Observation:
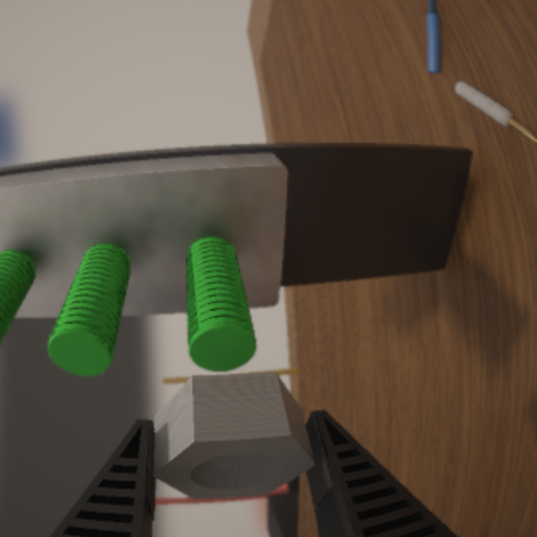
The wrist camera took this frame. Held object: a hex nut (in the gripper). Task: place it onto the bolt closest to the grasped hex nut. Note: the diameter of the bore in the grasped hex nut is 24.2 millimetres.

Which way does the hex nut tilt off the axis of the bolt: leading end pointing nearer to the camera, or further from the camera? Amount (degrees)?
0°

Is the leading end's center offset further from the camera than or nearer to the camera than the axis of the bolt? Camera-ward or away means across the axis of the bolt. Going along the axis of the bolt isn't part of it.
further

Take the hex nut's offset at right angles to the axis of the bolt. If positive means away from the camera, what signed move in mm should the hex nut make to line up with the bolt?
-4.8 mm
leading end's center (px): x=229, y=413
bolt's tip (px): x=223, y=351
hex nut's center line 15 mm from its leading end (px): x=234, y=456
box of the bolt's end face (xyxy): [190, 327, 255, 372]
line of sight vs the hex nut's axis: 56°
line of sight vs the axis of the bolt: 46°
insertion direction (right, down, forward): [-0.01, -0.48, 0.88]
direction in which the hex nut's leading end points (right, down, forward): [-0.02, -0.48, 0.88]
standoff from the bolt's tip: 22.3 mm
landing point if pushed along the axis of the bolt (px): x=223, y=360
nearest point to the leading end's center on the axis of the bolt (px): x=229, y=404
